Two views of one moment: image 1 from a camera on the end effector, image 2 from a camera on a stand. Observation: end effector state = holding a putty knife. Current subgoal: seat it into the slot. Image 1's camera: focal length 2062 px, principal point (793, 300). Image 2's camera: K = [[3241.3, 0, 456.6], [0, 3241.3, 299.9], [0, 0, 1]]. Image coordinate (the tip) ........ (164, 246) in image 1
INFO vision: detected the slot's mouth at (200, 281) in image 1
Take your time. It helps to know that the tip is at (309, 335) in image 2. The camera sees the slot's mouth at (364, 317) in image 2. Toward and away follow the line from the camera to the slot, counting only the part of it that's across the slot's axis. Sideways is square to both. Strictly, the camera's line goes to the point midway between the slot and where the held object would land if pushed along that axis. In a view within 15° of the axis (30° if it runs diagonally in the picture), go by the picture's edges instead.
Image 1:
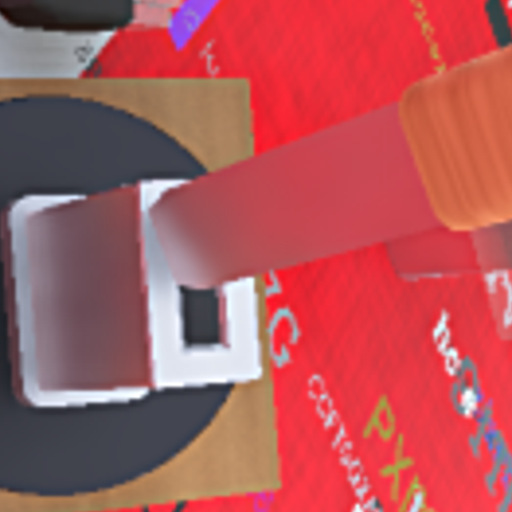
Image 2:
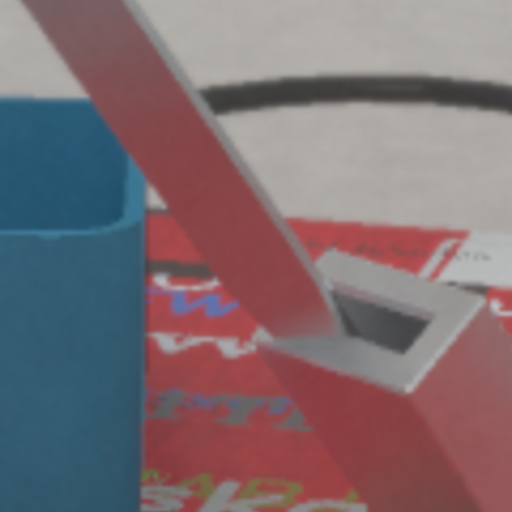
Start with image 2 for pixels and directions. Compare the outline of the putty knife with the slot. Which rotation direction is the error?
Counterclockwise
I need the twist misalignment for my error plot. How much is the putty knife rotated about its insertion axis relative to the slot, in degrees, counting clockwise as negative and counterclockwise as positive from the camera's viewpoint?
16°
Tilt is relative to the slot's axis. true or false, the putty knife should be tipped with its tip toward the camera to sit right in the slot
false
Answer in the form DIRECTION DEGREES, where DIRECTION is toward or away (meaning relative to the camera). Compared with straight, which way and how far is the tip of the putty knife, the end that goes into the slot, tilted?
toward 3
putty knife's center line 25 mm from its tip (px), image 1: (246, 219)
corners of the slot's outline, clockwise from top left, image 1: (177, 218), (213, 216), (223, 344), (187, 346)
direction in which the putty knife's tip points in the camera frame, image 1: [-0.61, 0.10, 0.79]
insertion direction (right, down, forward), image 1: [-0.60, 0.05, 0.80]
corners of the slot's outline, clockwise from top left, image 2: (328, 285), (429, 317), (402, 349), (301, 316)
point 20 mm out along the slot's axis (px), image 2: (277, 184)
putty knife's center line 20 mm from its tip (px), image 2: (216, 200)
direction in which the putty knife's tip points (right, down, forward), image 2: [0.44, 0.69, 0.58]
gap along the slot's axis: 0.0004 m
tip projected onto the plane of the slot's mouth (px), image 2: (311, 337)
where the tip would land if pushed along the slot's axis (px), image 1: (163, 246)
